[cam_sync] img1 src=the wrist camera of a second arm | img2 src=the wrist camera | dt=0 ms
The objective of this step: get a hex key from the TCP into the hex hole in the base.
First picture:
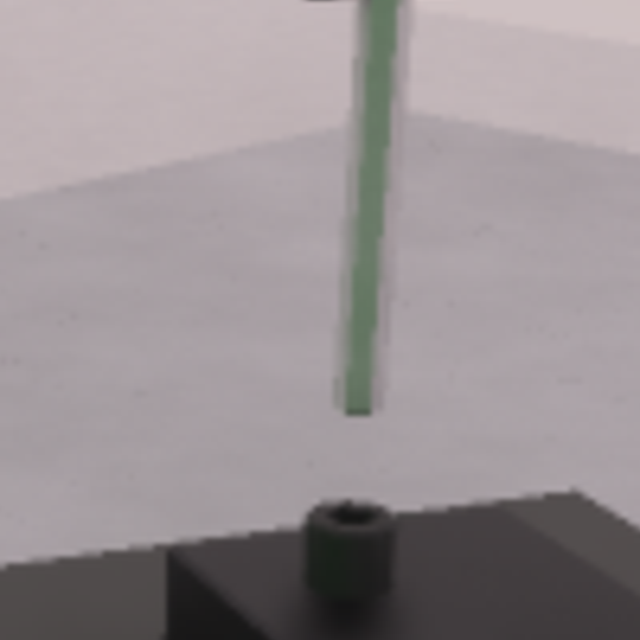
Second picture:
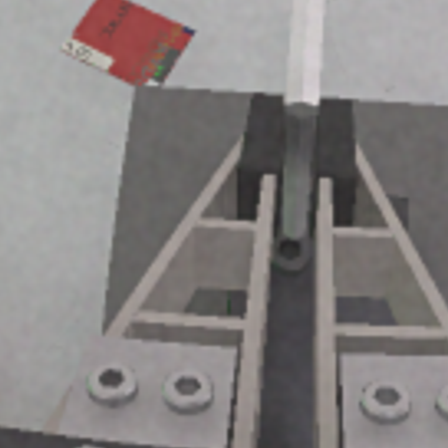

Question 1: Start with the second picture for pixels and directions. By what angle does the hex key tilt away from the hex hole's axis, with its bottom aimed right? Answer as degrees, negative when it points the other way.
0
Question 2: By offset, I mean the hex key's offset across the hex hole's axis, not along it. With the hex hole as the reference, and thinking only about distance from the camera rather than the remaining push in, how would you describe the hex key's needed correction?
Closer to the camera
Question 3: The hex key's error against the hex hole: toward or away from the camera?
Away
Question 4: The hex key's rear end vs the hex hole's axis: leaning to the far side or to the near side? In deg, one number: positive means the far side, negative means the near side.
0
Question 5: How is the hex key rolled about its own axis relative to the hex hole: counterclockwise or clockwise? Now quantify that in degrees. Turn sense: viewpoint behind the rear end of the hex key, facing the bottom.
Unclear from this view: somewhere between 11° clockwise and 24° counterclockwise. A closer look or another angle would help.
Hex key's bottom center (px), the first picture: (358, 409)
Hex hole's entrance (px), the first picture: (352, 515)
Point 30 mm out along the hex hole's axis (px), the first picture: (370, 246)
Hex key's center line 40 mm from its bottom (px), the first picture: (383, 25)
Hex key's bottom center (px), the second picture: (294, 228)
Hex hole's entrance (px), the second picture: (290, 248)
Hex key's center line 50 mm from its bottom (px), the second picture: (299, 147)
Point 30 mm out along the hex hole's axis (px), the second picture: (291, 211)
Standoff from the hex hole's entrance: 0.0117 m
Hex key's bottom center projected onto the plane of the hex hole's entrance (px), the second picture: (293, 242)
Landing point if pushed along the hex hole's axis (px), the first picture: (351, 509)
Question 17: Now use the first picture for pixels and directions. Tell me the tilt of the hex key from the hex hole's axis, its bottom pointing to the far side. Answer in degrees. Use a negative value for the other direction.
0
